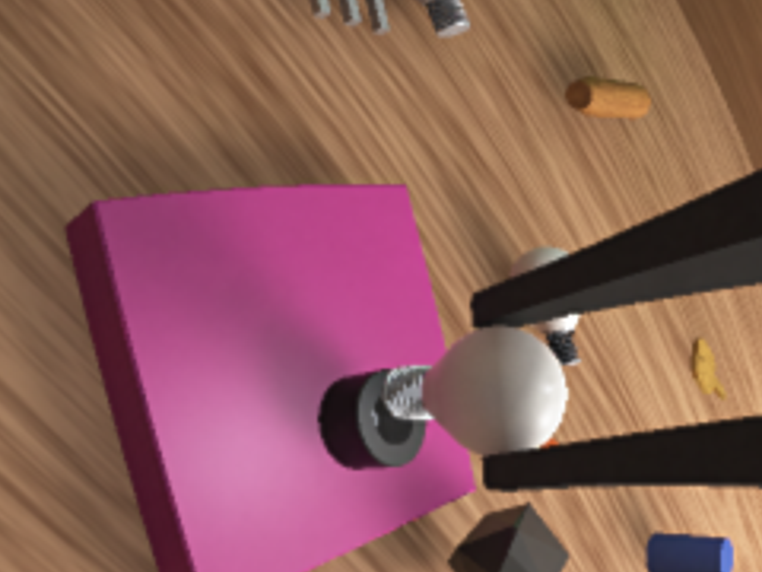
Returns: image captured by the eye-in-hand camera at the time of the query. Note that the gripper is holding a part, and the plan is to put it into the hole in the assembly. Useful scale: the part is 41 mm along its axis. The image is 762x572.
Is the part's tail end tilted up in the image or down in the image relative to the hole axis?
Down
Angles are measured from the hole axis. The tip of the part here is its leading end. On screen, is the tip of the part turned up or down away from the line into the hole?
up
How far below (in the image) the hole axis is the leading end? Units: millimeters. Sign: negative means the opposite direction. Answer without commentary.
-5
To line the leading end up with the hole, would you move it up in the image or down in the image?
Down
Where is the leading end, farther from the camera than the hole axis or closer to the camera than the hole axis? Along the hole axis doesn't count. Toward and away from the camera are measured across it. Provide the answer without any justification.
Farther
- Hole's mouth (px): [394, 417]
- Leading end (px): [400, 392]
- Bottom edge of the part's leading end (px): [402, 418]
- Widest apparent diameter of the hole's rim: 56 px
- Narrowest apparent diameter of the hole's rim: 39 px
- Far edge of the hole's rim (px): [413, 414]
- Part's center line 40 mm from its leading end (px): [552, 393]
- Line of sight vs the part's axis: 46.0 degrees
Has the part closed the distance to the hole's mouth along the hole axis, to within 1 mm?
Yes
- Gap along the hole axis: 1 mm
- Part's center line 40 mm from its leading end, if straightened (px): [552, 370]
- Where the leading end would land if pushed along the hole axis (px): [397, 393]
